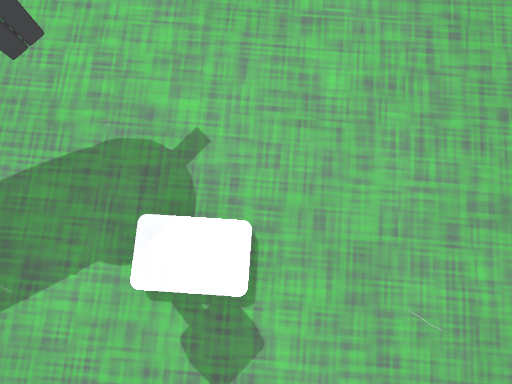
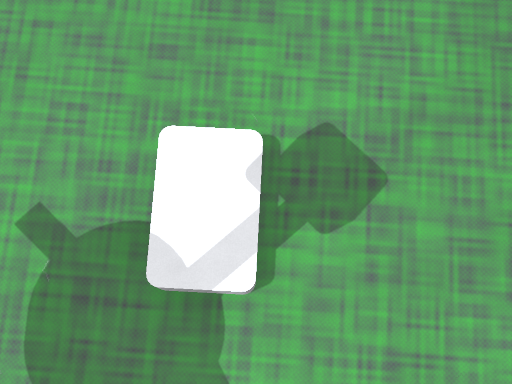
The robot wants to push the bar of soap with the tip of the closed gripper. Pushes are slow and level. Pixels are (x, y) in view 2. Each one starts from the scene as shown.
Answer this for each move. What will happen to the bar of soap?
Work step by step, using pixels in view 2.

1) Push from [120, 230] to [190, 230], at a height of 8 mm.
Center of mass: [207, 210]
Looking along the push, its line passes 10 mm right of the center of mass.
Pushing on the right turns it counterclockwise.
Answer: It slides, and turns counterclockwise by about 20° (seen from above).

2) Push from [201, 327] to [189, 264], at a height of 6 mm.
Center of mass: [207, 210]
Looking along the push, its line passes 14 mm left of the center of mass.
Pushing on the left turns it clockwise.
Answer: It slides, and turns clockwise by about 10° (seen from above).

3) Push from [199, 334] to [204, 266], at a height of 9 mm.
Center of mass: [207, 210]
The line of the push goes through the center of mass.
That leaves almost no lever to turn it.
Answer: It slides along with almost no turn.

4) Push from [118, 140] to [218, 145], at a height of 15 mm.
Center of mass: [207, 210]
Looking along the push, its line passes 34 mm left of the center of mass.
Pushing on the left turns it clockwise.
Answer: It slides, and turns clockwise by about 35° (seen from above).

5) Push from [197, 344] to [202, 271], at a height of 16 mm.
Center of mass: [207, 210]
The line of the push goes through the center of mass.
That leaves almost no lever to turn it.
Answer: It slides along with almost no turn.

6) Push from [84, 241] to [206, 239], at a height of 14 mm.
Center of mass: [207, 210]
Looking along the push, its line passes 15 mm right of the center of mass.
Pushing on the right turns it counterclockwise.
Answer: It slides, and turns counterclockwise by about 30° (seen from above).
